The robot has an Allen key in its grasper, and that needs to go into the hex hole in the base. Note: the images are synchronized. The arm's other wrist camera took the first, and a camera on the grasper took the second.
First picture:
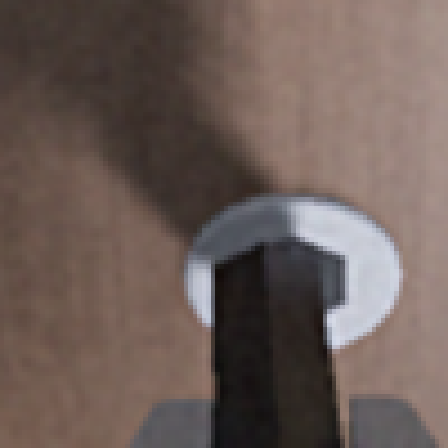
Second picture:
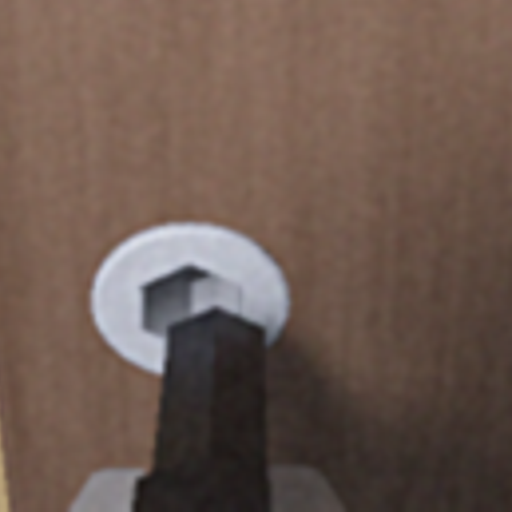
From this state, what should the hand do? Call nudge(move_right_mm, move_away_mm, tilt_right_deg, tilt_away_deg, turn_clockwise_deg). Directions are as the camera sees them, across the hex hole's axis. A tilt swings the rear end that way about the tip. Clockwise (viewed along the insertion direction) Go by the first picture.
nudge(2.1, 2.0, -3, 0, 0)
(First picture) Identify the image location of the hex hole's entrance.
(292, 282)
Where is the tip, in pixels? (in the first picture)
(264, 283)
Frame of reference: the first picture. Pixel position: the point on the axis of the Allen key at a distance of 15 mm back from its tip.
(274, 411)
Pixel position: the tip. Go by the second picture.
(216, 343)
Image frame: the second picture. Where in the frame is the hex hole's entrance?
(190, 308)
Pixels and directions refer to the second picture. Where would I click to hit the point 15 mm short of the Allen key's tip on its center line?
(211, 456)
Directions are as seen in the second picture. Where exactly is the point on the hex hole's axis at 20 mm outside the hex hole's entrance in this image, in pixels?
(191, 458)
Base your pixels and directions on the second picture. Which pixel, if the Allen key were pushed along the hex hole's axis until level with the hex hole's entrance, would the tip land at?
(216, 326)
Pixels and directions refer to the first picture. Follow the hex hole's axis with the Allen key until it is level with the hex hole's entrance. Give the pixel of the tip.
(264, 263)
